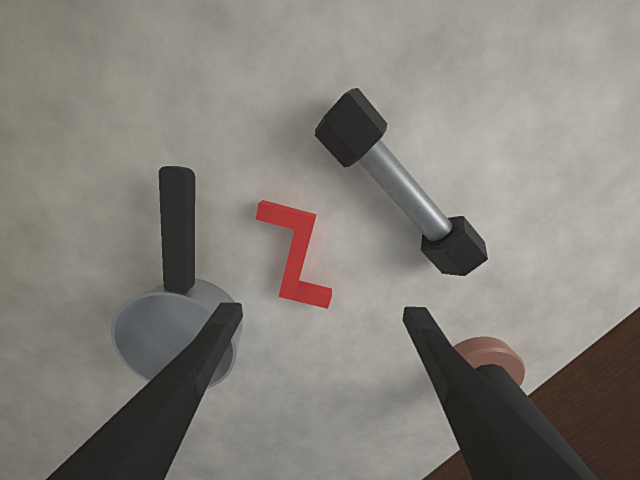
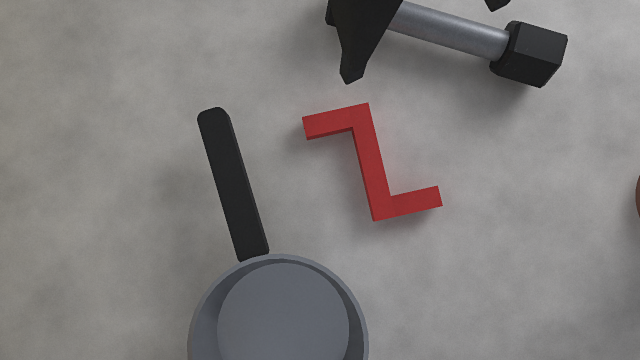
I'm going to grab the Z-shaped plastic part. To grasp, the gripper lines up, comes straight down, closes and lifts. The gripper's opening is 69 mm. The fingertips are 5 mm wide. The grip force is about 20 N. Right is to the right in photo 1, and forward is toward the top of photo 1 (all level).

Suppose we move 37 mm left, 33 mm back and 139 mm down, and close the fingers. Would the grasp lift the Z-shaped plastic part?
Yes
